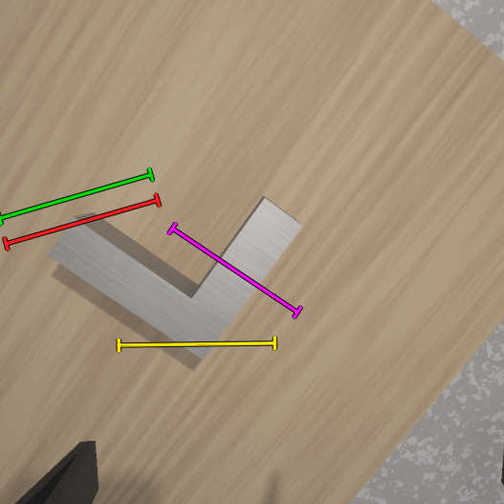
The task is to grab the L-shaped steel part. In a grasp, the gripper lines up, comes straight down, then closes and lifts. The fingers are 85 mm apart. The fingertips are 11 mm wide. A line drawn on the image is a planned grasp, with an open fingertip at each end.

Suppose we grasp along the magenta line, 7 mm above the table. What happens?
It's held firmly, and lifts cleanly.
